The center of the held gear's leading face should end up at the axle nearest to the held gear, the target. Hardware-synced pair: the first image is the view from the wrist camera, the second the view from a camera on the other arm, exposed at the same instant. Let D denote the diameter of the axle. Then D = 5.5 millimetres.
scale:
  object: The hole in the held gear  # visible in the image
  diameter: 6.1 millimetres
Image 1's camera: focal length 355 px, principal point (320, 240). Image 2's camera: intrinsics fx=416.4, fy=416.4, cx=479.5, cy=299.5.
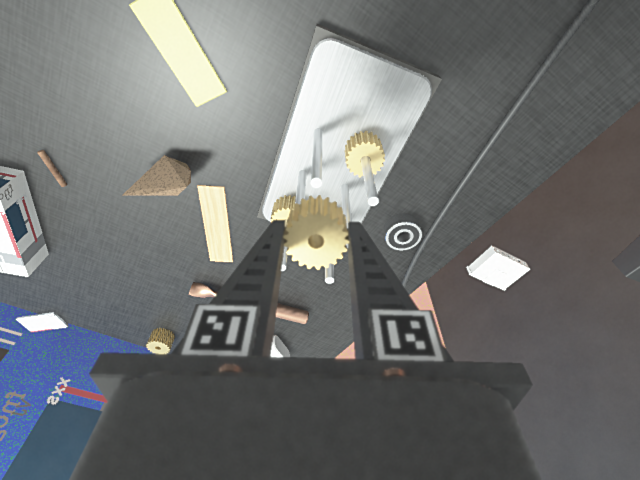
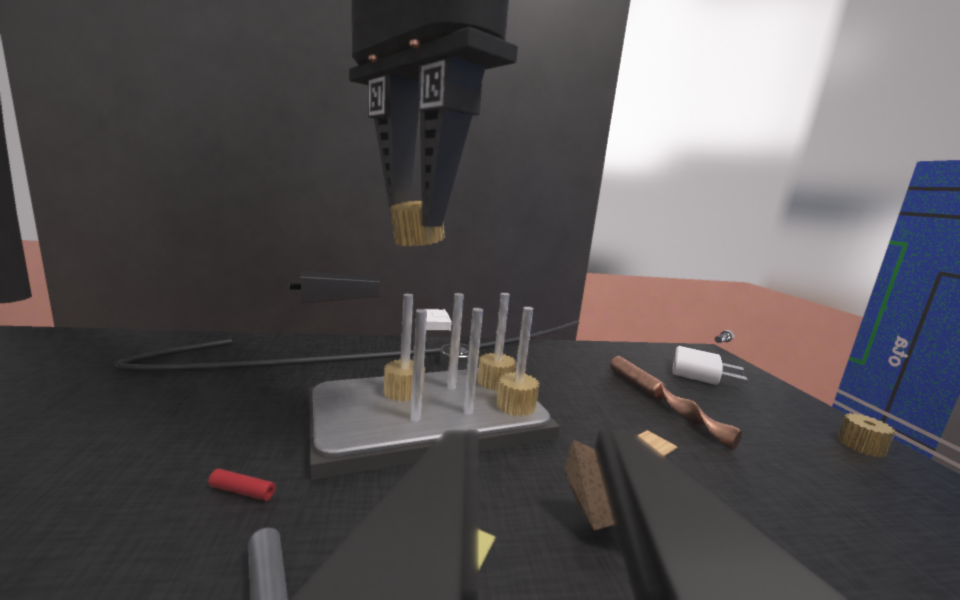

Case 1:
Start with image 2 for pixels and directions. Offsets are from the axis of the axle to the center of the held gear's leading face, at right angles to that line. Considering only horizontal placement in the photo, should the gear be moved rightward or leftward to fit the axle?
It should be moved rightward.
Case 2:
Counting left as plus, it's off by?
2.7 mm
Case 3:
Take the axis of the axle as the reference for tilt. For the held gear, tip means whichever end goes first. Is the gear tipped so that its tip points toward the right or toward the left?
Its tip points toward the right.
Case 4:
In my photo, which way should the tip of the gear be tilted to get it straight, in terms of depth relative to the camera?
Toward the camera
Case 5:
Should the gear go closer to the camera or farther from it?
Farther
